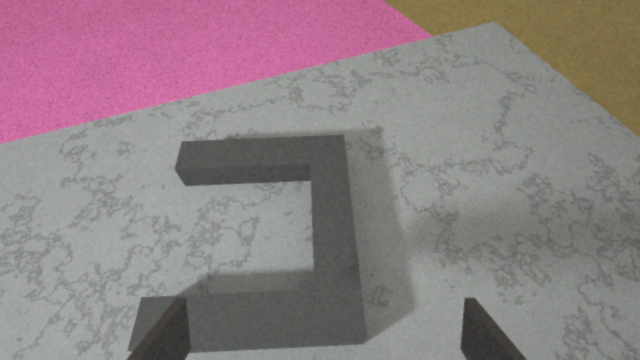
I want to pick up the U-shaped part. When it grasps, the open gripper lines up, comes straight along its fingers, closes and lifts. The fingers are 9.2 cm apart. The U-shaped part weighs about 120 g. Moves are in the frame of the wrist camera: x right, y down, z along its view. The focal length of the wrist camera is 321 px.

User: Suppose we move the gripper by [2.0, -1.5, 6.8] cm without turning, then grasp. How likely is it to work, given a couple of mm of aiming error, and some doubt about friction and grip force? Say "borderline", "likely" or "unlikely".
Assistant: likely

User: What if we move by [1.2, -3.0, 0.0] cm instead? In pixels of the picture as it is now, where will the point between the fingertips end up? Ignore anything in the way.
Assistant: [361, 233]

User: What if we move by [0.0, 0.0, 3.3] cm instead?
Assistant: [323, 288]

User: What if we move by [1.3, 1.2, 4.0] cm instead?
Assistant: [350, 310]

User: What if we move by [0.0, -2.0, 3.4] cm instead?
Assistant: [323, 244]
